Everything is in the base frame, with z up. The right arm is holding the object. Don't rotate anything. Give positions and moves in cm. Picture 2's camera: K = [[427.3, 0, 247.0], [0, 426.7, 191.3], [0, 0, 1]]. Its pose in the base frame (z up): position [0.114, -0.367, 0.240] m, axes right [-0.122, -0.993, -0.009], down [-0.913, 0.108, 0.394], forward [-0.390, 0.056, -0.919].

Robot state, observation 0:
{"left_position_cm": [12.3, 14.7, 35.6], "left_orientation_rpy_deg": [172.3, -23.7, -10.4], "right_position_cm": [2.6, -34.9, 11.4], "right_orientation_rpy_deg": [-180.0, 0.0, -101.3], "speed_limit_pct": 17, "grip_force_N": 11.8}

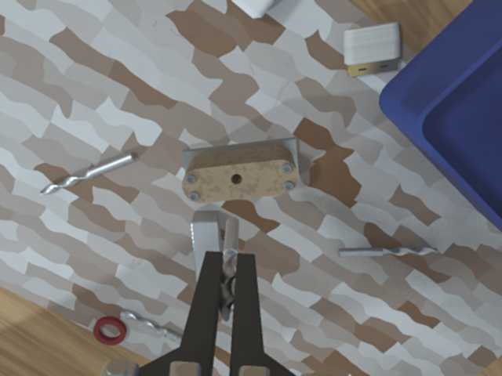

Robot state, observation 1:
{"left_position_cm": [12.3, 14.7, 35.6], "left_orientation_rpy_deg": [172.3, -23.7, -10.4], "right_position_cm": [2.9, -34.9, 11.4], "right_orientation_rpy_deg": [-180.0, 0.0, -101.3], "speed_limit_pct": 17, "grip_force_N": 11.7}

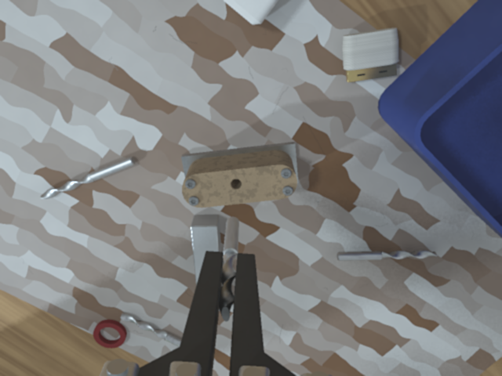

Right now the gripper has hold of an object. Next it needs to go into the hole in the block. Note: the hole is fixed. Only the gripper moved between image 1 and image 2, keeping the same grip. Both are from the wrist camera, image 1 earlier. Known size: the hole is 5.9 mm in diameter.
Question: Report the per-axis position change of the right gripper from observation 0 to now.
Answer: [0.3, 0.0, 0.0]
